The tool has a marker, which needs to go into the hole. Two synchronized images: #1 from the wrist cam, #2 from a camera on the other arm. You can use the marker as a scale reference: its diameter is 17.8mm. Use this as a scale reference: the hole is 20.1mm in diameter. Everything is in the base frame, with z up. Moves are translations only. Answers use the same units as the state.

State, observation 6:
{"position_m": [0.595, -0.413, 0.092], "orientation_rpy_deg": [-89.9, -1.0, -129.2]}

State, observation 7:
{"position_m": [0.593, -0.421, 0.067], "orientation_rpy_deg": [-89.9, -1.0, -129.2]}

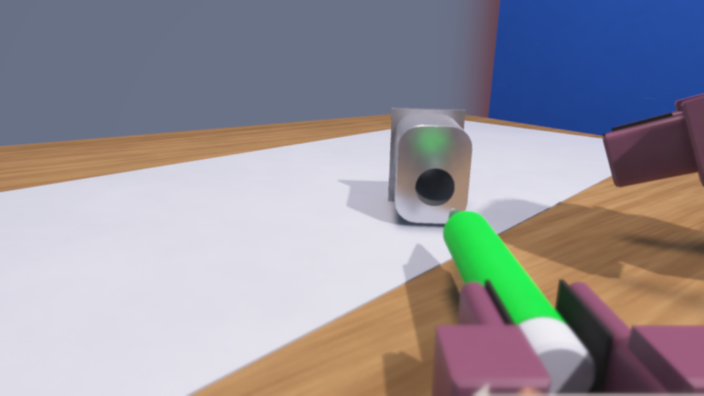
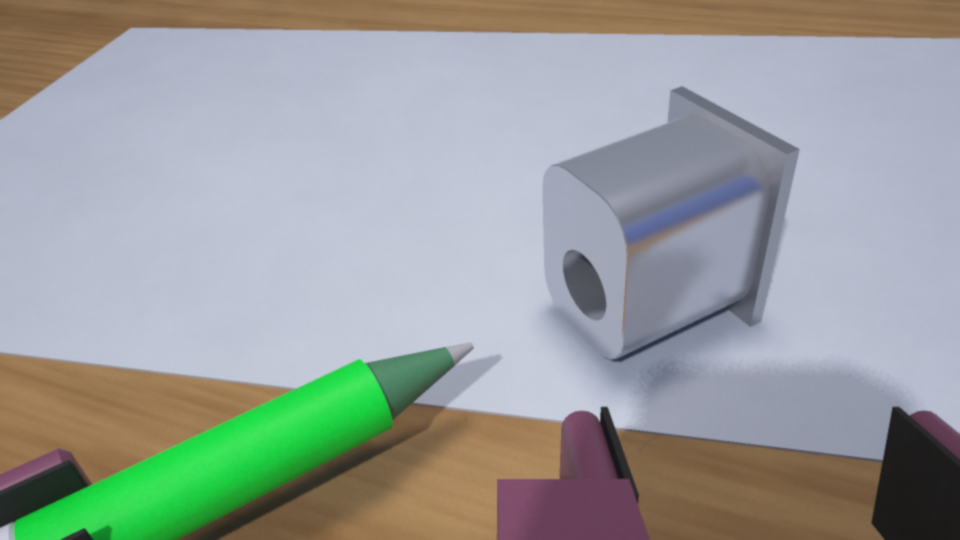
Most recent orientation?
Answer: [-89.9, -1.0, -129.2]
